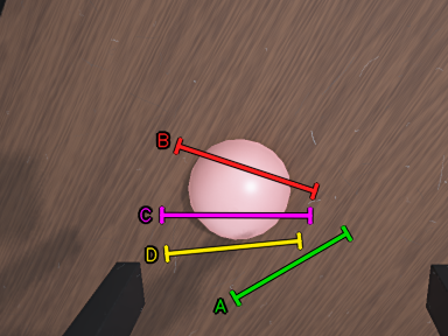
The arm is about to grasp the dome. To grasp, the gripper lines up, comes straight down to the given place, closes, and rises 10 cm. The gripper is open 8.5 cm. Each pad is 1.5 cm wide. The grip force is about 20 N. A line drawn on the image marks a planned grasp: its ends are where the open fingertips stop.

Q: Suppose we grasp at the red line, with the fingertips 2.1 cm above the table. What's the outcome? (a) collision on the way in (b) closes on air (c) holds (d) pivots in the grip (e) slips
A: e
